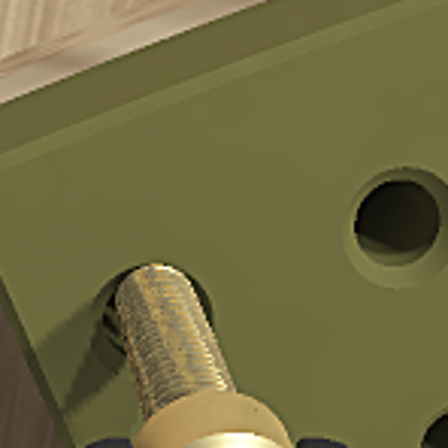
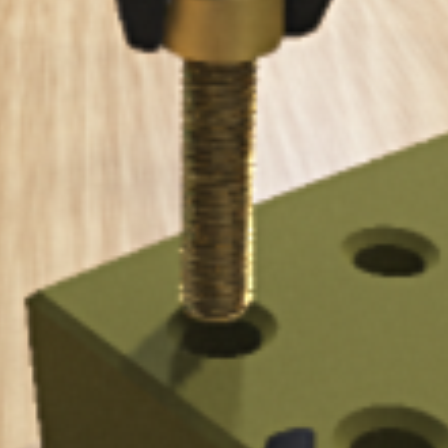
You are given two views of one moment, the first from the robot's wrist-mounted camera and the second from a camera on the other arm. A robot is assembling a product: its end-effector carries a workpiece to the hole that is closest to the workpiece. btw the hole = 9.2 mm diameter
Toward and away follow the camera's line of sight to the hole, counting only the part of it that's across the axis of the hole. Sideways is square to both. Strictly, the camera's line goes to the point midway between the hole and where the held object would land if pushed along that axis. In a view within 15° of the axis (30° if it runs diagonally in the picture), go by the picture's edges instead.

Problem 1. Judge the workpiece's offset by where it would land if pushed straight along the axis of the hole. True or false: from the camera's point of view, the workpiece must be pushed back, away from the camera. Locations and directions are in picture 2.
False
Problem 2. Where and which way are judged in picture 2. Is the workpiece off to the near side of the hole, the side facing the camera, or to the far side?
far
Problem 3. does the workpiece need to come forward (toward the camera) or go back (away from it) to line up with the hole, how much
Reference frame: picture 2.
forward, 2.8 mm
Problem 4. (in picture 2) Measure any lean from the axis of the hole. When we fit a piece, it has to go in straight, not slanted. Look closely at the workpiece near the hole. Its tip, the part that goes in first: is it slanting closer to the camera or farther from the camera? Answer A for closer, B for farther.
B
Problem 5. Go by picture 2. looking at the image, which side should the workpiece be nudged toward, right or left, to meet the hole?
right
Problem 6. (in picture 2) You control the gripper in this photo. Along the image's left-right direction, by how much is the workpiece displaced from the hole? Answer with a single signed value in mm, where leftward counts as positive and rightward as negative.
+0.8 mm
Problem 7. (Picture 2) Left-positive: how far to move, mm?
-0.8 mm
